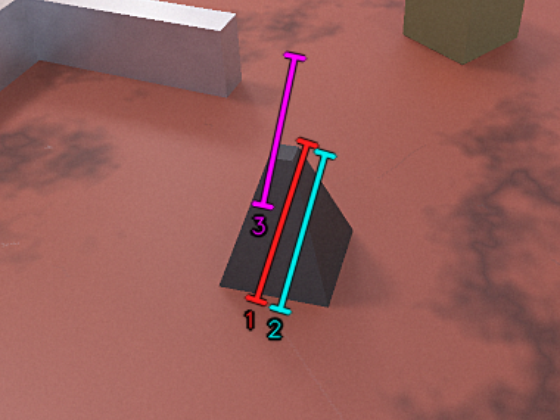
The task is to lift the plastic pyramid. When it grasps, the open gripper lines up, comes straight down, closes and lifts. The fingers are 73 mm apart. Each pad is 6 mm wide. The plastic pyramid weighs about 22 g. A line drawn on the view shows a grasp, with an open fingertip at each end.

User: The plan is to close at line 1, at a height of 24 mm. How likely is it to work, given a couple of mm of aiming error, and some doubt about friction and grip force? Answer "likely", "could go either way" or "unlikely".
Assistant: likely
